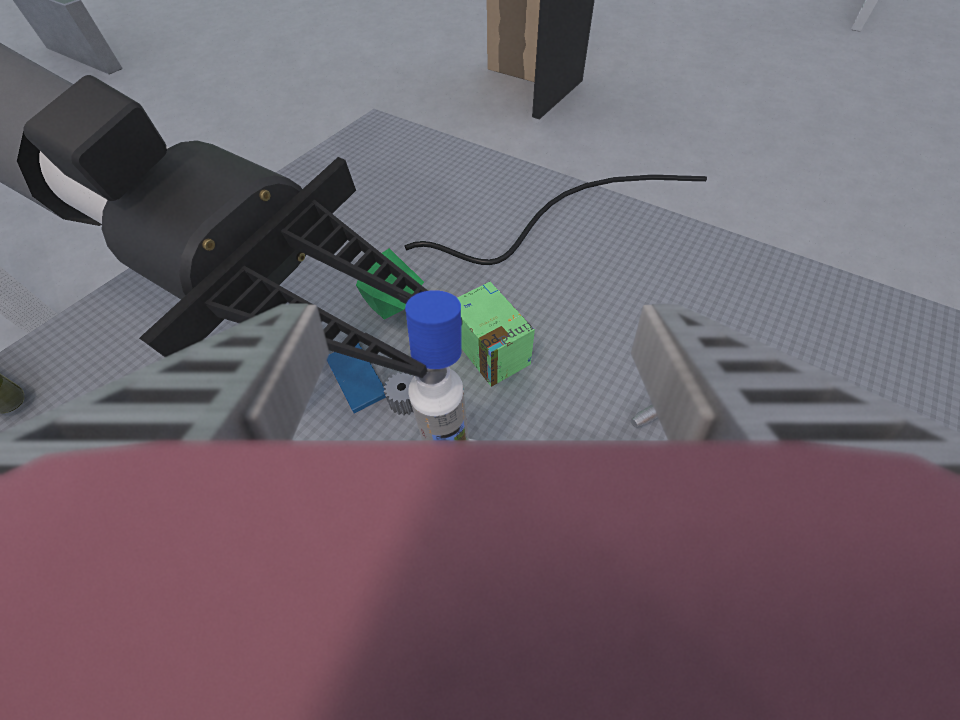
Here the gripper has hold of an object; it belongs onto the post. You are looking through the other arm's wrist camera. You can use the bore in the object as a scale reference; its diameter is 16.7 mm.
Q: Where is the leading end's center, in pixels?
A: (436, 352)

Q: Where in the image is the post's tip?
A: (432, 372)

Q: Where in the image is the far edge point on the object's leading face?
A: (432, 336)

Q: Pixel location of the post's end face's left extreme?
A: (414, 375)

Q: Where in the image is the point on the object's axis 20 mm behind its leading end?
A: (433, 314)

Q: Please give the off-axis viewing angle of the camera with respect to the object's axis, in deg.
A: 47.9°

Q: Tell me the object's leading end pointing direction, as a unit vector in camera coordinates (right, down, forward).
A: [-0.02, 0.73, 0.68]

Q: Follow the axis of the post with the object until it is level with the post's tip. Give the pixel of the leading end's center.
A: (439, 369)

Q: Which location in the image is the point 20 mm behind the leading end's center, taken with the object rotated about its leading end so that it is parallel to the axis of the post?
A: (430, 321)

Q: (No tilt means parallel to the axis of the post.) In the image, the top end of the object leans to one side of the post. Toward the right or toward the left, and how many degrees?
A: Toward the right, 4.9°

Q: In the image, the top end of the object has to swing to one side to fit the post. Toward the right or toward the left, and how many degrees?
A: Toward the left, 4.9°

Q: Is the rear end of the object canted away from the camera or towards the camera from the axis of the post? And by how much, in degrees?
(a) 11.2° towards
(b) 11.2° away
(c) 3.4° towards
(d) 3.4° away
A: b

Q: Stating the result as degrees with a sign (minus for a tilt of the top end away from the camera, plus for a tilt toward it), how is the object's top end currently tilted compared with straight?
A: -11.2°
